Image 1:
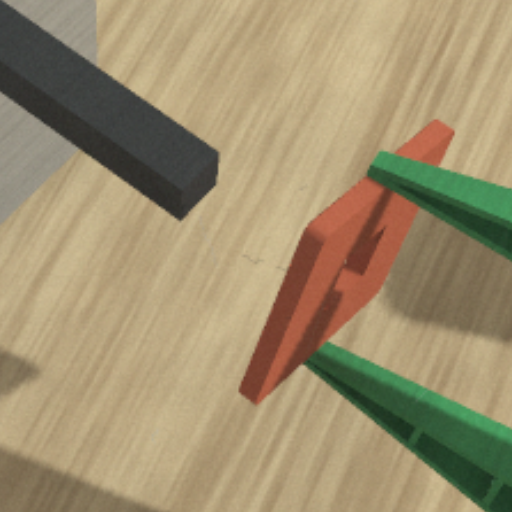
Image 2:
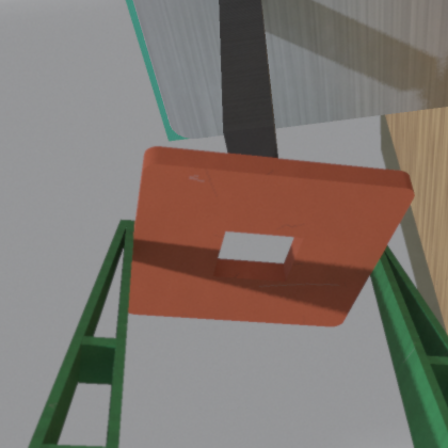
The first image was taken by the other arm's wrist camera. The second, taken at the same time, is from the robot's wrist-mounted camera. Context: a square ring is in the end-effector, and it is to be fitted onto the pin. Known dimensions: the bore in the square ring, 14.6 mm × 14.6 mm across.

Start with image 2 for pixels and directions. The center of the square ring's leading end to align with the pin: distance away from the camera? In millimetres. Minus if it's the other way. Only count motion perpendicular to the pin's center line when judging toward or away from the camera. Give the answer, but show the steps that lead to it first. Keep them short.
Image 2: leading end at [255, 239], pin at [251, 146]
Image 1: leading end at [336, 255], pin at [199, 187]
Let g be the gap along the axis, d the offset away from image 2's camera, and s the offset to the right in image 2
s ≈ -0.5 mm
In image 2 it looks 17.9 mm out along the axis: 0.72 g + 0.69 d = 17.9
In image 1 it looks 28.9 mm out along the axis: 0.95 g - 0.17 d + 0.27 s = 28.9
Solving: g = 29.7 mm, d = -5.0 mm
So: 5.0
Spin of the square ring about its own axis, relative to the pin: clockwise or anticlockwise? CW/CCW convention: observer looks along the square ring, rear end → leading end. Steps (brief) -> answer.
Across its leading end, its midline runs from [134, 229] to [371, 248]
Matched to the pin, that would run from [137, 252] to [377, 225]
So it's rolled about 19° clockwise
So: Clockwise
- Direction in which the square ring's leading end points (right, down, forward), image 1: [-0.77, -0.57, 0.28]
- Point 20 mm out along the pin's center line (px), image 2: [256, 215]
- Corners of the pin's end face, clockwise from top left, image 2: [222, 132], [273, 125], [278, 160], [230, 166]
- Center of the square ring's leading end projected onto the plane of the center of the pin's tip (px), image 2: [248, 131]
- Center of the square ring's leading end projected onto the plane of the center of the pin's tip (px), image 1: [215, 170]
